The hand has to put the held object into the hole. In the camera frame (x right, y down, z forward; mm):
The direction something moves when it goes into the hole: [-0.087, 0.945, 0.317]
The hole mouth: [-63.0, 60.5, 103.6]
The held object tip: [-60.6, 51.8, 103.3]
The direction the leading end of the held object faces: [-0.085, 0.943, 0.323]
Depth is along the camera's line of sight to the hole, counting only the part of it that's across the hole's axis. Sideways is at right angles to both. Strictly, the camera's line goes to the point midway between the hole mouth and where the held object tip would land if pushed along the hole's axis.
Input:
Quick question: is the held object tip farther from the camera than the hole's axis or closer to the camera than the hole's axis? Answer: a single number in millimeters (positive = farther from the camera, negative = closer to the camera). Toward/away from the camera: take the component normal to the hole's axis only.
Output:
+1.1

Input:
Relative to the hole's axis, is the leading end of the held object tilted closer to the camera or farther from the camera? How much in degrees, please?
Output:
0°

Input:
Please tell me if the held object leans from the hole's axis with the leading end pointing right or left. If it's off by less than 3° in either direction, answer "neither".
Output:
neither

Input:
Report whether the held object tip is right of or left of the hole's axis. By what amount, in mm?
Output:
Right, 2.7 mm
